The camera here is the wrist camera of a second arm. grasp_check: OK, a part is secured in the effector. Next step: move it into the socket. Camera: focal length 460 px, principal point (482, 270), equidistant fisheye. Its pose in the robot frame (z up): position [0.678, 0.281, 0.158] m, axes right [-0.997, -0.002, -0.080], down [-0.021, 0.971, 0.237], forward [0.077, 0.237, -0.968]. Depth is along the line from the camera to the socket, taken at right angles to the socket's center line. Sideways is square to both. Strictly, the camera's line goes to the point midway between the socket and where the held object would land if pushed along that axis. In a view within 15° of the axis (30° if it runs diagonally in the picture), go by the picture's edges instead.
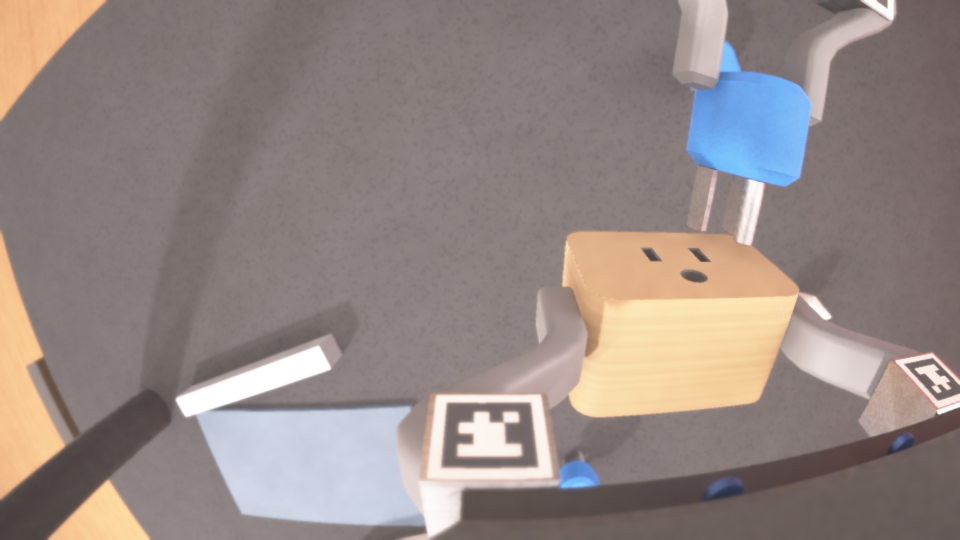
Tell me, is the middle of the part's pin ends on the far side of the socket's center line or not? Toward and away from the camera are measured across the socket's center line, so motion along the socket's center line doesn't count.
Yes
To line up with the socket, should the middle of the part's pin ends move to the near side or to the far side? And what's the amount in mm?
15.0 mm to the near side
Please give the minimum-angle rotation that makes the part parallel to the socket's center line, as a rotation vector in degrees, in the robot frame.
[-7, 1, 5]
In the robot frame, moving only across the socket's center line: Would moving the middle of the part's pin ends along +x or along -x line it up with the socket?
+x
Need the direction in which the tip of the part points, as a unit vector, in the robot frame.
[0.11, 0.99, -0.09]
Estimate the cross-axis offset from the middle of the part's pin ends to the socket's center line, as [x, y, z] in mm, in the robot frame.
[14.4, 1.9, 9.5]
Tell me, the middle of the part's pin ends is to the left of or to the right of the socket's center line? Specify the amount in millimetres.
8.8 mm right
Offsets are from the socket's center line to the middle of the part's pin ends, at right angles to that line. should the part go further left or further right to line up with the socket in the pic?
further left
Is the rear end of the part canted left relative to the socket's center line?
No
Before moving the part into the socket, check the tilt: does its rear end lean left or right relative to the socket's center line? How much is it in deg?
2° right
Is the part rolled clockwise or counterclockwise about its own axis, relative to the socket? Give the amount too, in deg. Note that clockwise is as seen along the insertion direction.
12° counterclockwise
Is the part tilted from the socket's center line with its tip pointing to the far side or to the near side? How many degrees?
9° to the near side
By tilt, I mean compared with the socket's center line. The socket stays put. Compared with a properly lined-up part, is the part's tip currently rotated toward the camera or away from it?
The tip is rotated 9° toward the camera.
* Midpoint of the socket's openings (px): (683, 263)
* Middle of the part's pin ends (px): (726, 236)
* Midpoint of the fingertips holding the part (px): (749, 104)
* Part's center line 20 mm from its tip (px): (742, 157)
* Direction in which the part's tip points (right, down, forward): [-0.11, 0.94, 0.33]
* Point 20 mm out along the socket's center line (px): (698, 177)
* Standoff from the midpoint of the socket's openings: 3.5 mm
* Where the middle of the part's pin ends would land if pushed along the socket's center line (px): (723, 249)
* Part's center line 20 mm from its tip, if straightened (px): (740, 157)
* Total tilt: 9°
